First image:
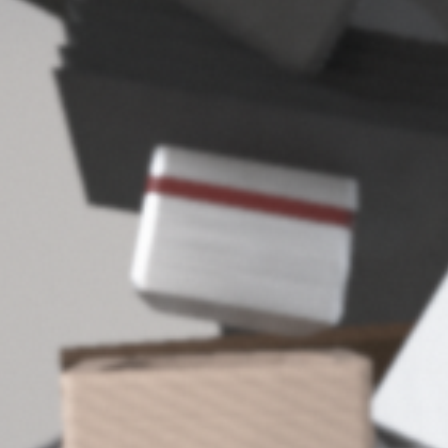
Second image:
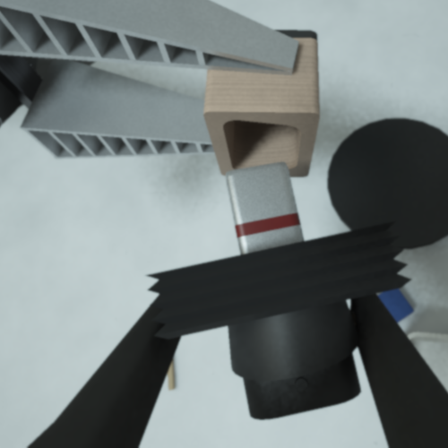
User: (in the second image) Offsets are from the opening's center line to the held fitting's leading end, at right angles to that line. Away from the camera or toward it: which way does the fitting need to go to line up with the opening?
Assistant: toward

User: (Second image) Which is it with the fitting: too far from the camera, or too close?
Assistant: Too far from the camera, 2.7 mm.

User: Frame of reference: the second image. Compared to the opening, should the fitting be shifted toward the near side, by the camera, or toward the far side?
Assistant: Toward the near side, 2.7 mm.

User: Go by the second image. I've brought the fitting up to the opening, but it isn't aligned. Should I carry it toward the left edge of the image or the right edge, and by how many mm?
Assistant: The right edge, 1.3 mm

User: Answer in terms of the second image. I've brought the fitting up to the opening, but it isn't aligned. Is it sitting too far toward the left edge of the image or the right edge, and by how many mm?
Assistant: The left edge, 1.3 mm

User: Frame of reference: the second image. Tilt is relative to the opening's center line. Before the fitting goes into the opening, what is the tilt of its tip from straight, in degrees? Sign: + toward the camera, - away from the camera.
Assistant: +12°

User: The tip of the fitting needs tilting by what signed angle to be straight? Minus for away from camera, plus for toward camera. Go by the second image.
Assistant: -12°

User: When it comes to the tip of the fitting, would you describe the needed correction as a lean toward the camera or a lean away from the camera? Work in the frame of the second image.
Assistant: Away

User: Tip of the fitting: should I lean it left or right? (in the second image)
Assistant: Right.

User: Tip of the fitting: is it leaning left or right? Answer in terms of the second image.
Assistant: Left.

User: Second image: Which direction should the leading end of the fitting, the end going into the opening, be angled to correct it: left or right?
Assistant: right
